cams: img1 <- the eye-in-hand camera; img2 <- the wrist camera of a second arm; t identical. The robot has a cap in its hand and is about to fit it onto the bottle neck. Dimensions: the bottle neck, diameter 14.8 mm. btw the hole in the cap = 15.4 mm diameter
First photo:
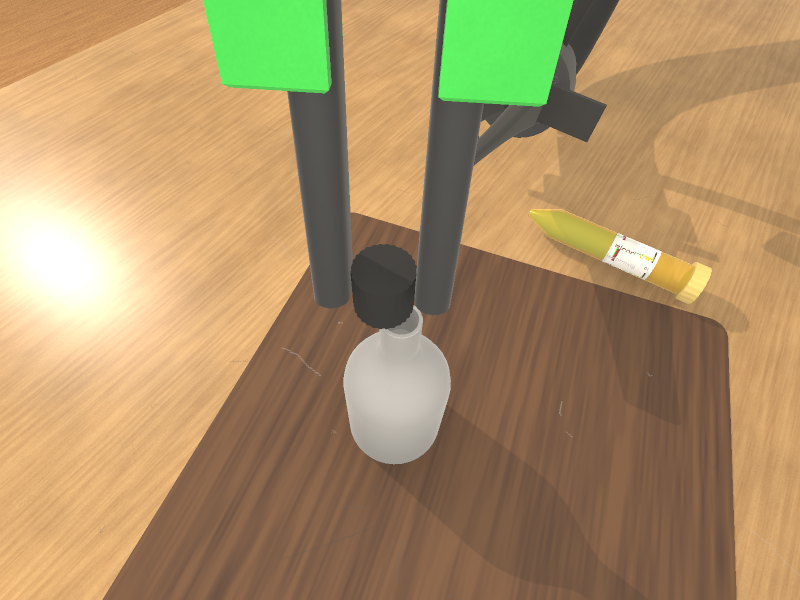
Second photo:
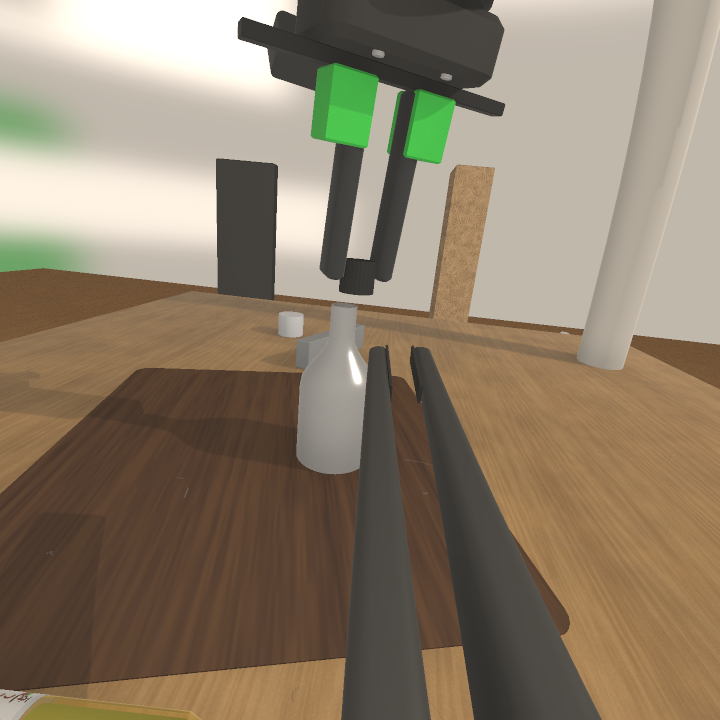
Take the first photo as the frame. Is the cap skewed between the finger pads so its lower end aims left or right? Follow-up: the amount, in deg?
0°
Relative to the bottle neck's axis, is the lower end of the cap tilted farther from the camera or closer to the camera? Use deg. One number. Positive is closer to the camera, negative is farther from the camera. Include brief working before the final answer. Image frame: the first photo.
If it were straight, the cap would be seen about 34° from end-on
It's seen about 34° from end-on
Its top leans 34 - 34 = 0°
Answer: 0
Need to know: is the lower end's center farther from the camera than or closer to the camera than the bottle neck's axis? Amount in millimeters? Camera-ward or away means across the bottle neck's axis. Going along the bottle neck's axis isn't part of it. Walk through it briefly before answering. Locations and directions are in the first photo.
The first photo: lower end at x=383, y=303, bottle neck at x=401, y=319
The second photo: lower end at x=356, y=292, bottle neck at x=344, y=305
Let g be the gap along the axis, d the offset away from the first photo's camera, and s the offset to the right in the first photo
s ≈ -6.0 mm
In the first photo it looks 4.7 mm out along the axis: 0.53 g + 0.85 d + 0.03 s = 4.7
In the second photo it looks 7.8 mm out along the axis: 0.98 g - 0.16 d - 0.08 s = 7.8
Solving: g = 7.6 mm, d = 1.0 mm
Answer: 1.0 mm farther
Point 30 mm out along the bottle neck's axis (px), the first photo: x=404, y=263
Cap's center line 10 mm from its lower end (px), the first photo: x=383, y=285
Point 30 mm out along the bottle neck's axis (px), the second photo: x=349, y=251
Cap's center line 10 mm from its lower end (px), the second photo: x=357, y=274
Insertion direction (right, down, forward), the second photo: [-0.10, 0.95, 0.30]
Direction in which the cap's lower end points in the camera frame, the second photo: [-0.10, 0.95, 0.30]
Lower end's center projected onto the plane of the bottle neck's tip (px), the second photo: x=354, y=305
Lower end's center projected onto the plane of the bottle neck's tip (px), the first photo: x=383, y=315
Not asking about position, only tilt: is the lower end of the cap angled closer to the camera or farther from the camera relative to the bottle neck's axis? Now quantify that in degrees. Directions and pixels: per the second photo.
0°
